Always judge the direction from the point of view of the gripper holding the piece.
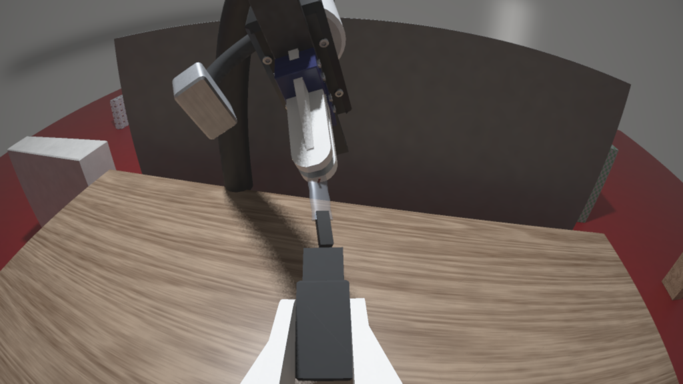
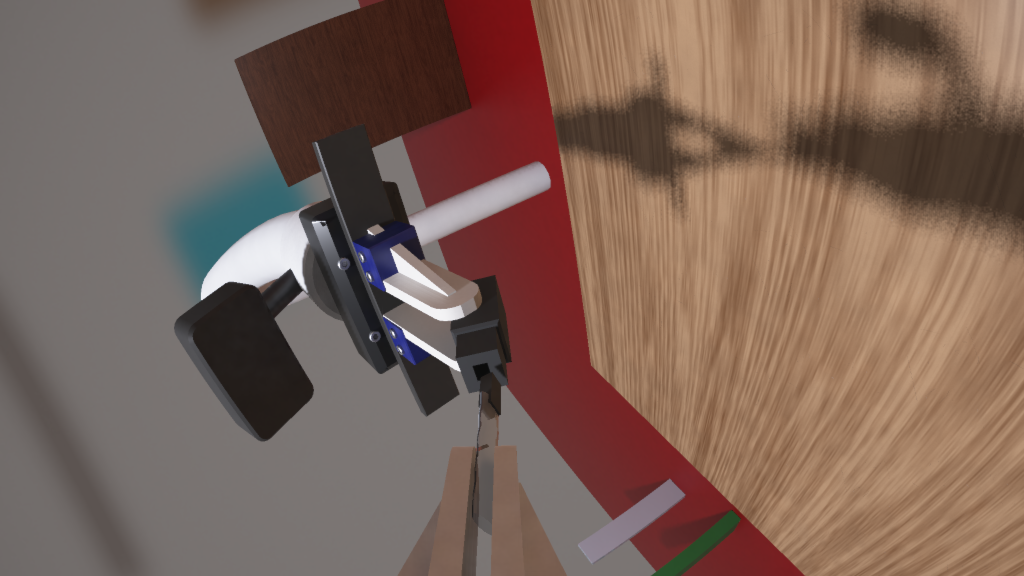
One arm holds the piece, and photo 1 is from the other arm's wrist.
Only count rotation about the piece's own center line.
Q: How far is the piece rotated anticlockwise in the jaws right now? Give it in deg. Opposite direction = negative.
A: 27

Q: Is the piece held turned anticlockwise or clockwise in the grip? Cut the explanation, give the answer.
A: Anticlockwise
